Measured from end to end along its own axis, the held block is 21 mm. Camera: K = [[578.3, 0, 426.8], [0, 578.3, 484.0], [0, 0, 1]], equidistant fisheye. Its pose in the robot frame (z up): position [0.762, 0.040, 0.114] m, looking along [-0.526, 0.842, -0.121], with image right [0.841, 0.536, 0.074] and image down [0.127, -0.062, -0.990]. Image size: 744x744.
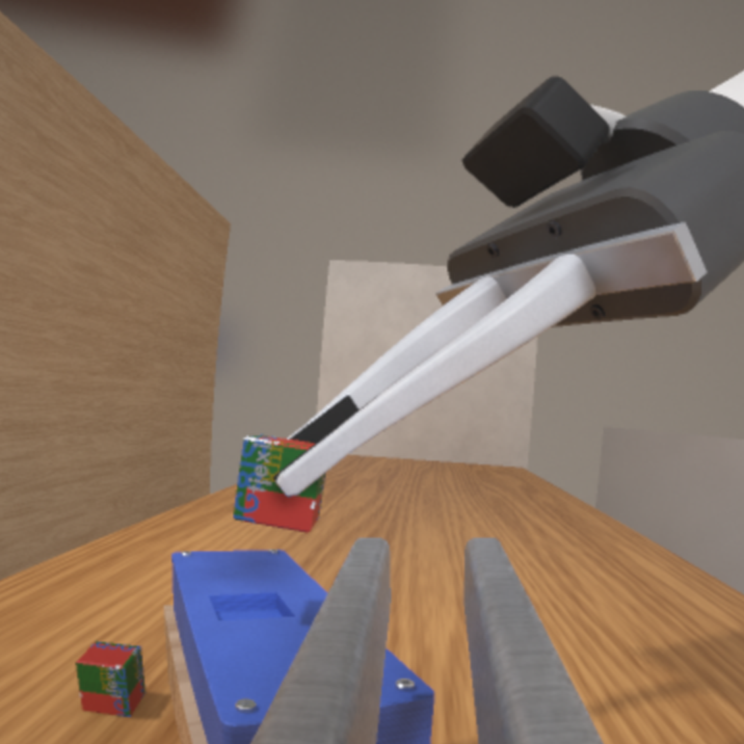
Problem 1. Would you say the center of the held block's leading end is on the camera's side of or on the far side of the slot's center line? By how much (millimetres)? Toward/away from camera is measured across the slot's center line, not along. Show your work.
Bottom at [277, 520], slot at [249, 605]
Gap along the axis ≈ 26.1 mm
Pushed straight in, it lands at [276, 612]
Its miss has a component of 6.6 px towards the camera
Scale that way ≈ 1.22 px/mm
Offset = 6.6 / 1.22 = 5.4 mm
Answer: camera's side, 5.4 mm

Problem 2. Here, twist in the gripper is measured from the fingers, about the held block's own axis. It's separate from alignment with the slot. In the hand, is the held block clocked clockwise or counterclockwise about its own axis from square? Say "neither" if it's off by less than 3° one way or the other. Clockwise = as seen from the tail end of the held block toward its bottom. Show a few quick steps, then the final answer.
Across its bottom, its midline runs from [244, 514] to [312, 526]
Square in the fingers, that would run from [243, 516] to [311, 523]
So it's rolled about 20° clockwise
Answer: clockwise

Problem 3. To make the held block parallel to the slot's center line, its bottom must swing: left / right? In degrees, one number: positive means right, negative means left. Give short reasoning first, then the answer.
Bottom at [277, 520]
20 mm back along its center line: [289, 445]
If it were straight, that would be at [281, 444]
The difference has a component of 8.0 px right
At about 3.8 px/mm, that's 8.0 / 3.8 = 2.1 mm
Its tail end leans asin(2.1 / 20) = 6° that way, so its bottom points left
Answer: 6

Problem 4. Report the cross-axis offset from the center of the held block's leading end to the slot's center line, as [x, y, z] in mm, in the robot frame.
[-9.1, -2.0, 0.0]

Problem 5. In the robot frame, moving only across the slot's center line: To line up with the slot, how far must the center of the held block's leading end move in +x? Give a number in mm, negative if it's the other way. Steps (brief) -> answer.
Move right ≈ -7.5 mm, along [0.67, 0.75, 0.00]
Move away from the camera ≈ 5.4 mm, along [-0.75, 0.67, 0.00]
x: -7.5 × 0.67 + 5.4 × -0.75 = -9.1 mm
Answer: -9.1

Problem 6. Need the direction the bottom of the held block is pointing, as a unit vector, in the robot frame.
[-0.07, -0.08, -0.99]

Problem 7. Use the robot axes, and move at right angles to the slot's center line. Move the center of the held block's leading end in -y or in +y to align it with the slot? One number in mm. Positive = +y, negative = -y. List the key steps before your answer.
Move right ≈ -7.5 mm, along [0.67, 0.75, 0.00]
Move away from the camera ≈ 5.4 mm, along [-0.75, 0.67, 0.00]
y: -7.5 × 0.75 + 5.4 × 0.67 = -2.0 mm
Answer: -2.0

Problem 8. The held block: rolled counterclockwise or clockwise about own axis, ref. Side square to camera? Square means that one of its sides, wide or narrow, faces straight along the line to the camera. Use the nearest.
clockwise

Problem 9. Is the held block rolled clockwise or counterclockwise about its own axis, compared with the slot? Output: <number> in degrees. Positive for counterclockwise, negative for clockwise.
-24

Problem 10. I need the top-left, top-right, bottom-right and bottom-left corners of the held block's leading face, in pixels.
[235, 520], [251, 508], [316, 520], [307, 533]

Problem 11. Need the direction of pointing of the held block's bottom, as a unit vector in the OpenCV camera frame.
[-0.18, 0.98, 0.10]

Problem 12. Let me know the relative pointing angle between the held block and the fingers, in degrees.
44°

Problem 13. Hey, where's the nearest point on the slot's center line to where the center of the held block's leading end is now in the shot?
[250, 515]

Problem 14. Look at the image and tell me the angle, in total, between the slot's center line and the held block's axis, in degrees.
6°
